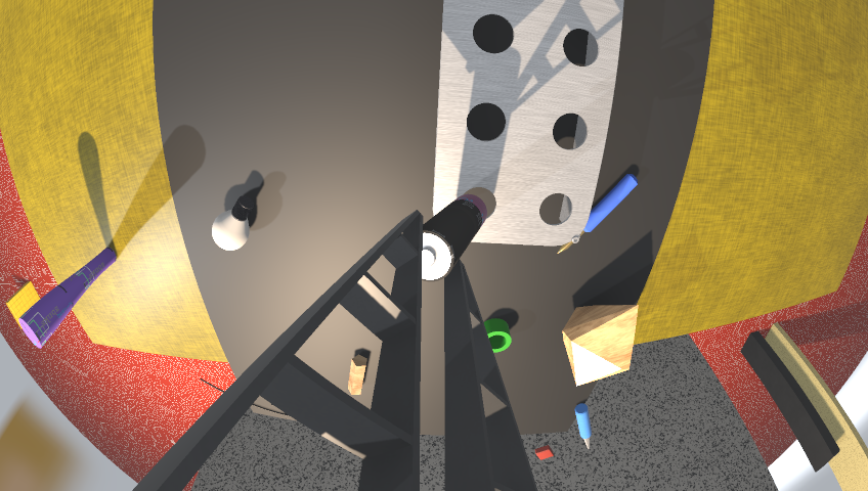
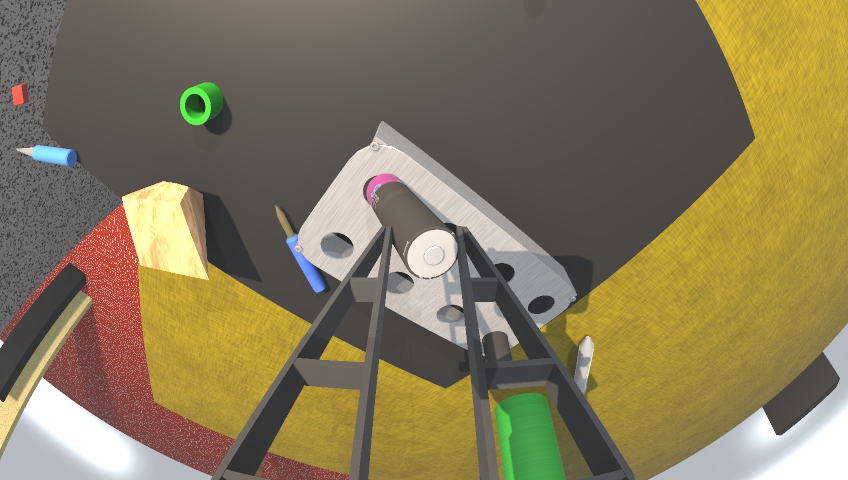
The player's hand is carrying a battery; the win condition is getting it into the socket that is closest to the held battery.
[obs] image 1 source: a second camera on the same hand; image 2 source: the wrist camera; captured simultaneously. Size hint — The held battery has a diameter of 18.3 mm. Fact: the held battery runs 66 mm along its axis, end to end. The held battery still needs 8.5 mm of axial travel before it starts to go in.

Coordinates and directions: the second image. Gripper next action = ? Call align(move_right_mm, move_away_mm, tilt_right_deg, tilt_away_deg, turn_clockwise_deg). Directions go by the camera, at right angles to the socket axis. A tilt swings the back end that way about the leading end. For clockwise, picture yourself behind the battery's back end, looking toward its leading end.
align(-1.6, 5.1, -16, 12, 0)
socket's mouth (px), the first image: [478, 204]
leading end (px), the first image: [469, 211]
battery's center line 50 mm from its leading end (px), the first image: [440, 242]
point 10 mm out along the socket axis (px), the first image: [480, 212]
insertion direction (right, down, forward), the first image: [0.01, -0.50, 0.87]
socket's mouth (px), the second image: [381, 192]
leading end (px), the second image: [385, 191]
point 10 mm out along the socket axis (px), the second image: [379, 201]
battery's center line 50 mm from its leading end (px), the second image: [417, 234]
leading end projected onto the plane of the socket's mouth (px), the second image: [386, 184]
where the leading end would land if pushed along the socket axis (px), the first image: [467, 205]
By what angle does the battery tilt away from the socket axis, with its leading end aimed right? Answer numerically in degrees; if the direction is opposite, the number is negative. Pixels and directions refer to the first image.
14.1
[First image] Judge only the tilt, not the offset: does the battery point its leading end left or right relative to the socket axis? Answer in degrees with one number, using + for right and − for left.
14.1
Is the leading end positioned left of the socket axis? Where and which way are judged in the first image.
yes
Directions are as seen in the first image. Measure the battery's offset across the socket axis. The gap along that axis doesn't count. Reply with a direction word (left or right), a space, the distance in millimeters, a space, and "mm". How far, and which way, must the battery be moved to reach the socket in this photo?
right 5.3 mm
